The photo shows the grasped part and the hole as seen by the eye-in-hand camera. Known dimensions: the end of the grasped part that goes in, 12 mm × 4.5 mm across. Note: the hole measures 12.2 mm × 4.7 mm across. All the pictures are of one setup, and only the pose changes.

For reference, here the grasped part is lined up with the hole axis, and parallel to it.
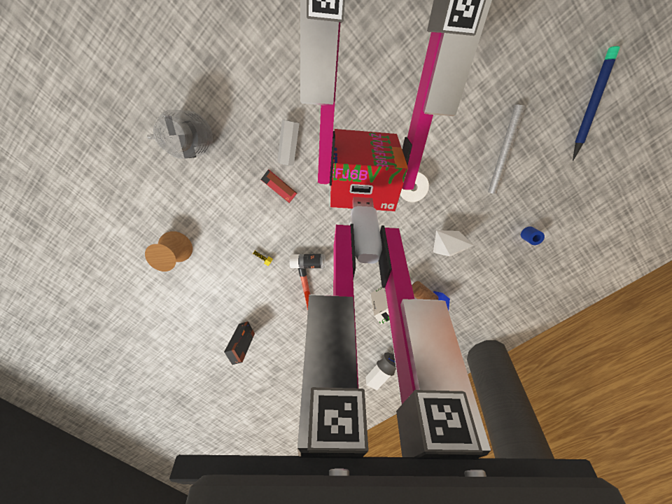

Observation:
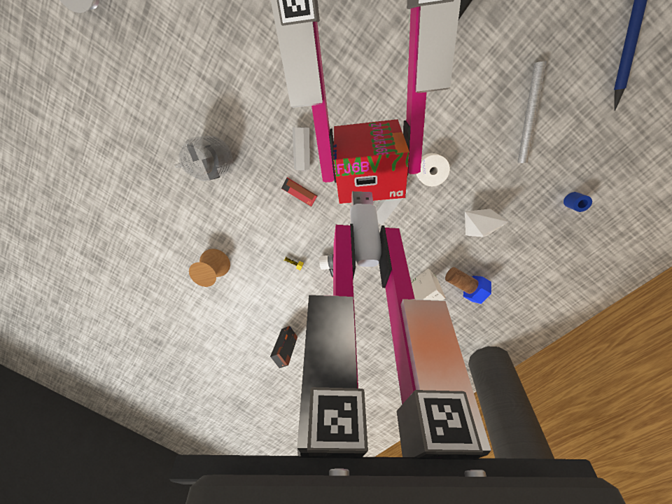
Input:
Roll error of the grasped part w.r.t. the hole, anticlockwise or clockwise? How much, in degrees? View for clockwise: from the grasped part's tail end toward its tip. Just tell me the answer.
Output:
11° clockwise
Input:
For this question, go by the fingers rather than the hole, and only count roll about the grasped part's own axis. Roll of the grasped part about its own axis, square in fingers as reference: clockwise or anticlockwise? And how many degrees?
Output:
0°
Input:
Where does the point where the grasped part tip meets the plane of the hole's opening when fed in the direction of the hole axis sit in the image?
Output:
(360, 179)

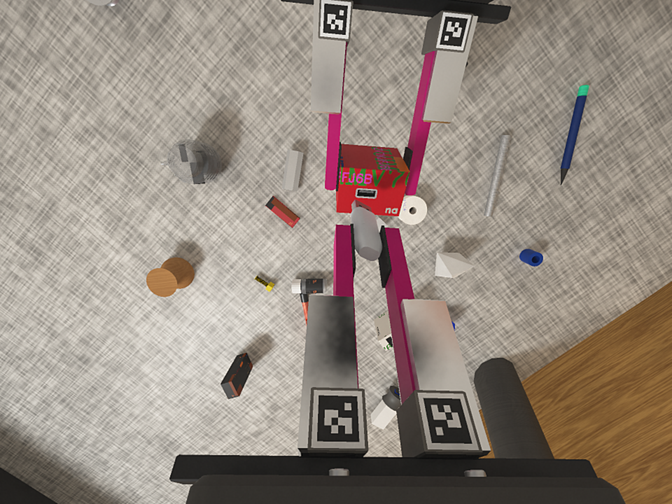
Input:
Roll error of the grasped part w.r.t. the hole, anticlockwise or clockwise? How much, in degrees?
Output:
26° clockwise
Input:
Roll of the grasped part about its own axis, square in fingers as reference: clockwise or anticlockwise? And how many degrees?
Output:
26° clockwise
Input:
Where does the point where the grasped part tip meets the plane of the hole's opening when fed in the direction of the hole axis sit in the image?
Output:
(359, 193)

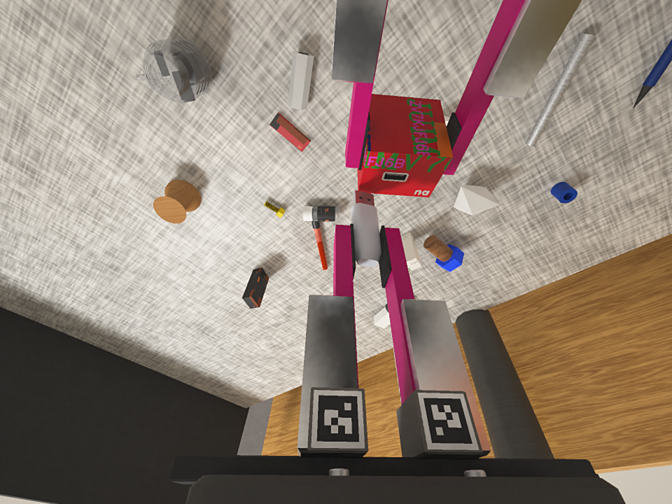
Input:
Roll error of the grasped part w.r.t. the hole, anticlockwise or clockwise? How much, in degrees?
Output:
14° clockwise
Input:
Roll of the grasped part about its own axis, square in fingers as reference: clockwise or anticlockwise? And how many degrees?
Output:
13° clockwise
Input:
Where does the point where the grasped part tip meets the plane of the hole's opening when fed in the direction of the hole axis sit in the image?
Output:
(362, 190)

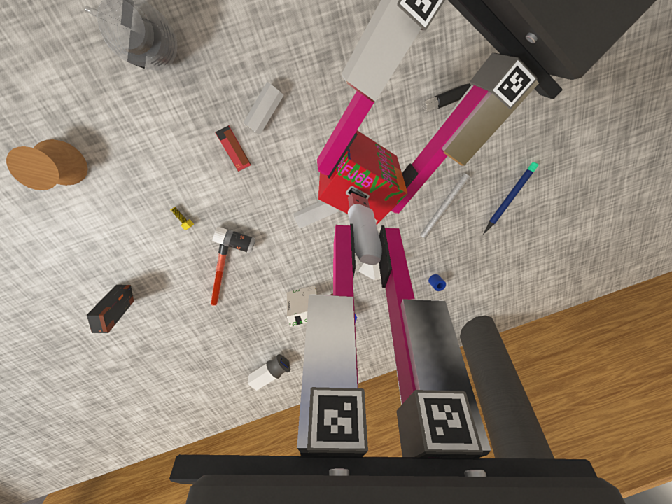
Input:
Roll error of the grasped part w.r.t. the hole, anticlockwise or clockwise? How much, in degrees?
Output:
2° anticlockwise
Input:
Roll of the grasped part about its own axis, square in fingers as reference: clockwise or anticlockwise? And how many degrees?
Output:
25° clockwise
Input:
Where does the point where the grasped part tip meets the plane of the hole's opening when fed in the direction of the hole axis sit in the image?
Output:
(357, 194)

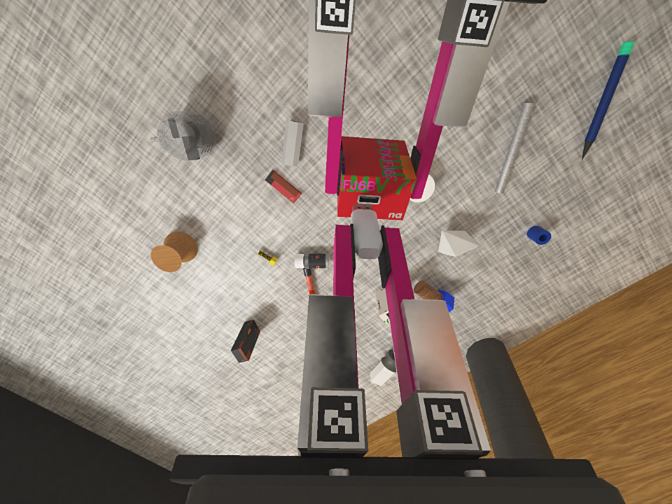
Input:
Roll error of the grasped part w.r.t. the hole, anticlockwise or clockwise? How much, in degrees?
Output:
2° anticlockwise
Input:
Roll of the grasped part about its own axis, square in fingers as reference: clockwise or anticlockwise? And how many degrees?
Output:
2° anticlockwise
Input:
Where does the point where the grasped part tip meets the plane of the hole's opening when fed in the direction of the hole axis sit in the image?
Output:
(361, 201)

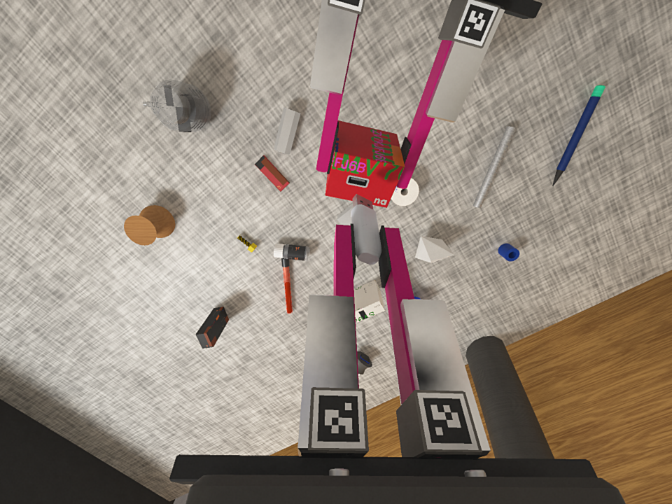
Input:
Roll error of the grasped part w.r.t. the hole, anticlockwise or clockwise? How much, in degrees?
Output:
18° clockwise
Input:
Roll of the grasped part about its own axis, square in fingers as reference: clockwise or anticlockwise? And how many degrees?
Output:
25° clockwise
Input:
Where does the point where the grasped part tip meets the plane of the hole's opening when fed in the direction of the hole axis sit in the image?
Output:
(361, 182)

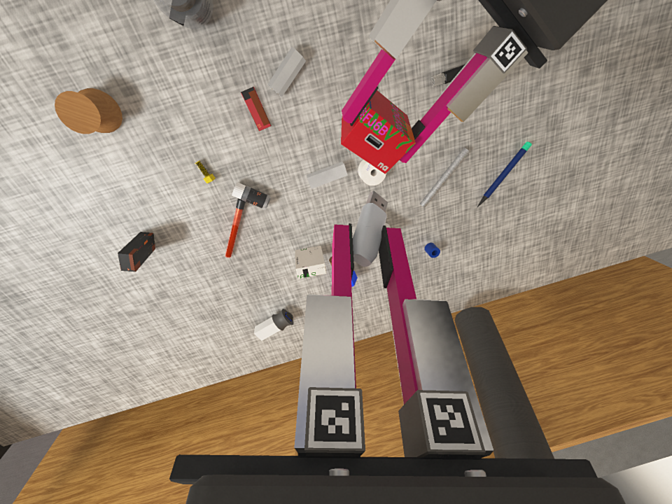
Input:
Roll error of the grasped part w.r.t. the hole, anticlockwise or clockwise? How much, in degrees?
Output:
1° clockwise
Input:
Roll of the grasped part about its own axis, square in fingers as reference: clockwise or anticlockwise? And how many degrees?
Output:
31° clockwise
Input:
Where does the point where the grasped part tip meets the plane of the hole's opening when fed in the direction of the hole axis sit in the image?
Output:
(372, 143)
